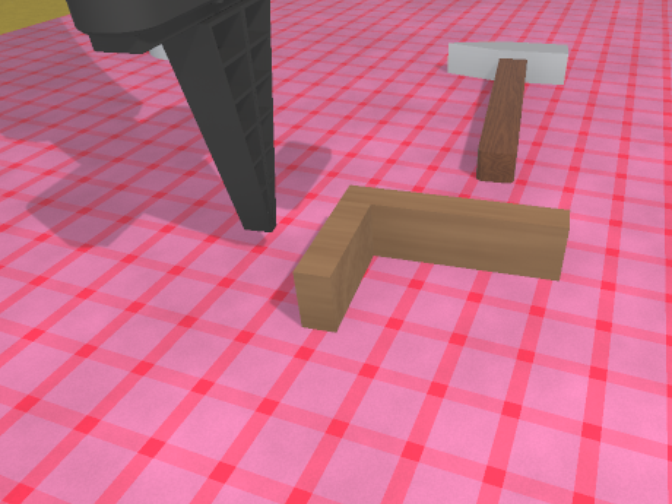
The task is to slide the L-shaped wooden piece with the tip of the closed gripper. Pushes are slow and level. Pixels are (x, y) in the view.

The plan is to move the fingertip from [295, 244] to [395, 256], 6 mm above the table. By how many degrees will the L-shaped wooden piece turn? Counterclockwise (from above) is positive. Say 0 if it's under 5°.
0
